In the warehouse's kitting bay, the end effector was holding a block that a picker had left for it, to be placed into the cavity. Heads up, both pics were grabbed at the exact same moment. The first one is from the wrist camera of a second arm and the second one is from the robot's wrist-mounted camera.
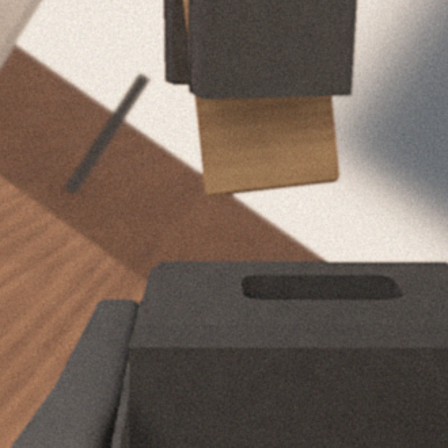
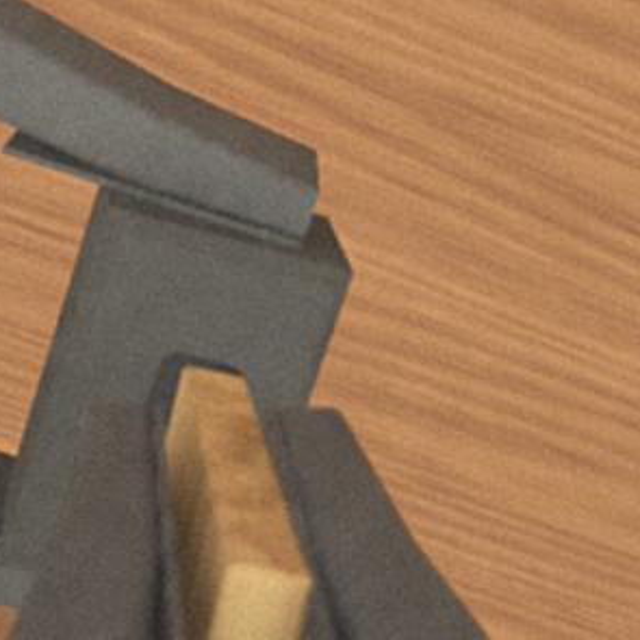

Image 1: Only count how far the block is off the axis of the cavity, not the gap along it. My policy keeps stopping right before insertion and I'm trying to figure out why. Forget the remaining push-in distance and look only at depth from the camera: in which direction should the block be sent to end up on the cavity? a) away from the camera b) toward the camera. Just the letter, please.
a

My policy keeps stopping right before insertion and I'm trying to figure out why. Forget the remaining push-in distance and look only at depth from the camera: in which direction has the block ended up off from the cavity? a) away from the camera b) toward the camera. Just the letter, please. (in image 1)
b

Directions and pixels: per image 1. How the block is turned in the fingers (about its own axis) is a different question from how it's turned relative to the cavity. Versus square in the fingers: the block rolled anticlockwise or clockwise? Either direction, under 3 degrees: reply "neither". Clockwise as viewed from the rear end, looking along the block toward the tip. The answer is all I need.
clockwise

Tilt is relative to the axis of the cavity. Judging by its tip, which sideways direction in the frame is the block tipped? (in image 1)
Right

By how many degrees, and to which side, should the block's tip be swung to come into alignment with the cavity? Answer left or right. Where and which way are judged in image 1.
6.0 degrees, left

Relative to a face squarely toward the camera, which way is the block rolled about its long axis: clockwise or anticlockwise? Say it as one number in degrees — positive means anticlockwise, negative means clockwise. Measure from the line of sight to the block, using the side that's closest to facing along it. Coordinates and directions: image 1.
4.7

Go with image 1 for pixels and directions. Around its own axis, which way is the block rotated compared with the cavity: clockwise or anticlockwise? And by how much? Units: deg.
anticlockwise, 2.8 degrees

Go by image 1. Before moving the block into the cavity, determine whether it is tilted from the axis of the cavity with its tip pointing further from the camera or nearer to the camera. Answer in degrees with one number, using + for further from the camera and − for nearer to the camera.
1.3

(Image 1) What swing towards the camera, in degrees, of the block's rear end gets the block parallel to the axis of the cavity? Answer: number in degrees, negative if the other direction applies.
-1.3
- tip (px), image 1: (271, 185)
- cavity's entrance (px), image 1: (320, 286)
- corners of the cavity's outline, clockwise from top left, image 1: (241, 275), (391, 275), (406, 299), (242, 299)
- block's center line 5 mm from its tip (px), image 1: (266, 139)
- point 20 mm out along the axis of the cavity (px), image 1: (321, 105)
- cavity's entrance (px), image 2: (179, 441)
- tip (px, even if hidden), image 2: (194, 451)
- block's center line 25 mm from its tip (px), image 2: (228, 617)
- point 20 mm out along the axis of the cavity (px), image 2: (194, 575)
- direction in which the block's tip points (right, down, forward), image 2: [-0.04, -0.11, 0.99]
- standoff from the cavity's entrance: 11.5 mm
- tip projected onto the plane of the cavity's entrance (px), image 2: (185, 385)
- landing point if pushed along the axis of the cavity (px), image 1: (270, 290)
